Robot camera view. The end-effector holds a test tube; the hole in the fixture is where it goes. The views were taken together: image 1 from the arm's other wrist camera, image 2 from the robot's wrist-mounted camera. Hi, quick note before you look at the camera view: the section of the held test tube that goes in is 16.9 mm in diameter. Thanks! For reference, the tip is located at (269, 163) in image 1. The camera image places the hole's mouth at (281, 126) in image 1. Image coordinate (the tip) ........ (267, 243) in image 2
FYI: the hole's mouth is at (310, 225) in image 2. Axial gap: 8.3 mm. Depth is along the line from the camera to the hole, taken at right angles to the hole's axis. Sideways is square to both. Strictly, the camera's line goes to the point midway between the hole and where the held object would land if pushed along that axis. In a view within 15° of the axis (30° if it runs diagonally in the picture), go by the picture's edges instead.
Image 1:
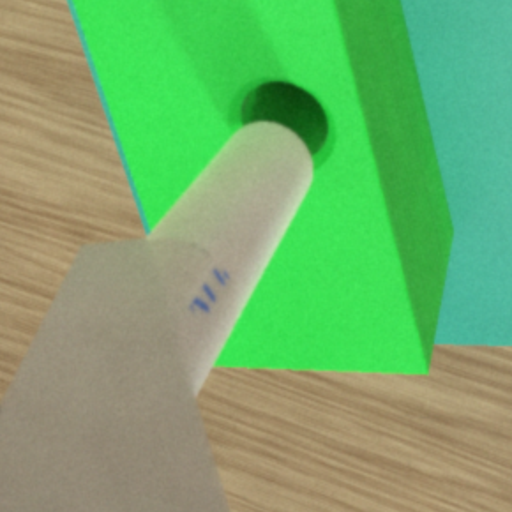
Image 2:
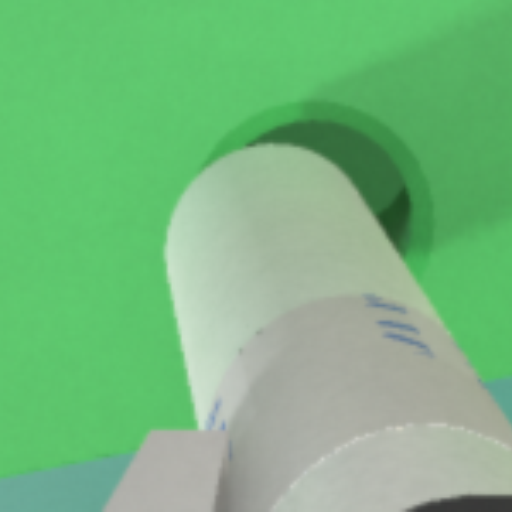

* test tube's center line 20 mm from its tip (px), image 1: (238, 208)
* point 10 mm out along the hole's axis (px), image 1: (266, 153)
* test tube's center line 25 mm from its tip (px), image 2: (301, 326)
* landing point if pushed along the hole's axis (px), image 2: (275, 223)
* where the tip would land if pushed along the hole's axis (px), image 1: (281, 140)

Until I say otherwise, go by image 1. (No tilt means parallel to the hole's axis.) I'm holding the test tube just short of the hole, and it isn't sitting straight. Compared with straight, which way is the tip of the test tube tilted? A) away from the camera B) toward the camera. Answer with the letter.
A

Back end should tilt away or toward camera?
away

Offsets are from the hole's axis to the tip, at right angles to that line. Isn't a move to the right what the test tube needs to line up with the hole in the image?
No

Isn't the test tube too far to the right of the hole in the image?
Yes

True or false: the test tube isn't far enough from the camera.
False

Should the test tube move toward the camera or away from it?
toward
